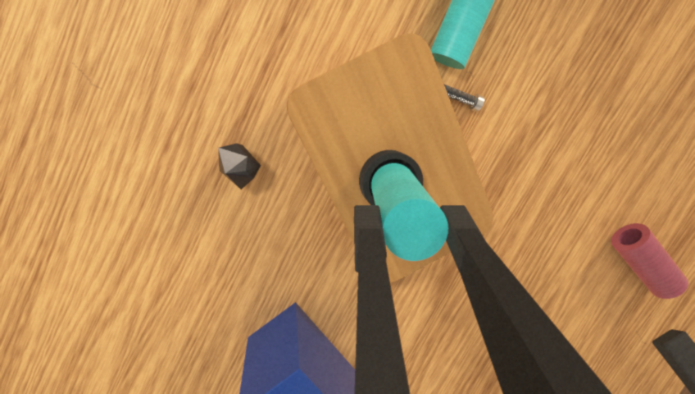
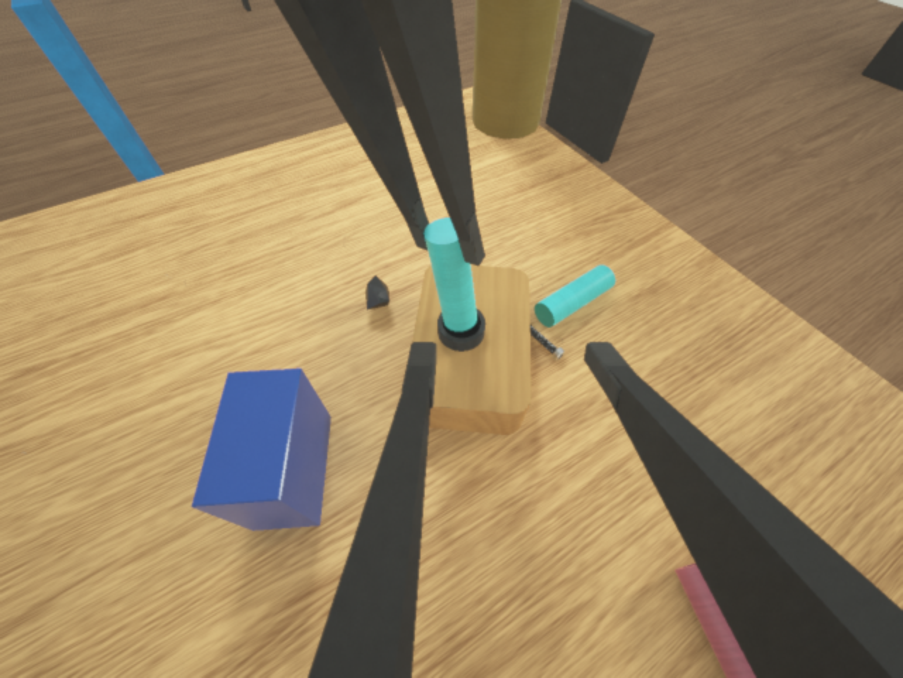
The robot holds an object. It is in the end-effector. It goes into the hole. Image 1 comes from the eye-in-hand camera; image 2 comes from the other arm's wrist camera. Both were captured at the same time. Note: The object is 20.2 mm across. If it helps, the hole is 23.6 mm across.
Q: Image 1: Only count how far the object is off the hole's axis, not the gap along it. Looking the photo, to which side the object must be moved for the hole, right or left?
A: Right

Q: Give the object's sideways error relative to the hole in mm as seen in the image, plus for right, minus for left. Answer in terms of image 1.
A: -1.0 mm

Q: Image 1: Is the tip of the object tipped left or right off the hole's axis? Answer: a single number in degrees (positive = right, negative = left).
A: 9

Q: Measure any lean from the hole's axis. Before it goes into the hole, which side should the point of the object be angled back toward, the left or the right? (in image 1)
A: It should be angled back toward the left.

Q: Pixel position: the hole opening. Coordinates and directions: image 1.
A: (393, 183)

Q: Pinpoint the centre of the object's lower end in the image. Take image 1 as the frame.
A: (393, 185)

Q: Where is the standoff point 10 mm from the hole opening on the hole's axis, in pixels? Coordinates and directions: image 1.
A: (399, 188)

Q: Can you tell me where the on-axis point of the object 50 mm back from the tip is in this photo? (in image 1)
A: (408, 217)

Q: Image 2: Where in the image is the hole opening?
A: (461, 322)

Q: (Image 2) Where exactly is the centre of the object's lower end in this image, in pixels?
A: (460, 318)

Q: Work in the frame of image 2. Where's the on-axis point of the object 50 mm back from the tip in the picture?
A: (449, 253)

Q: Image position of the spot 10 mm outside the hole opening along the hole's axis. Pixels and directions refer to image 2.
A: (462, 312)

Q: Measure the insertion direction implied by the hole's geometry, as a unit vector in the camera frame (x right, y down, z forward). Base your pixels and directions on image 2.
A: [-0.01, 0.56, 0.83]

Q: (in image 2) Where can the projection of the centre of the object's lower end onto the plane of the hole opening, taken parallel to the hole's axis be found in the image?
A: (460, 321)

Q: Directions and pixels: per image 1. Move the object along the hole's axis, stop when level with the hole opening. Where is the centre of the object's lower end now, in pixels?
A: (391, 183)
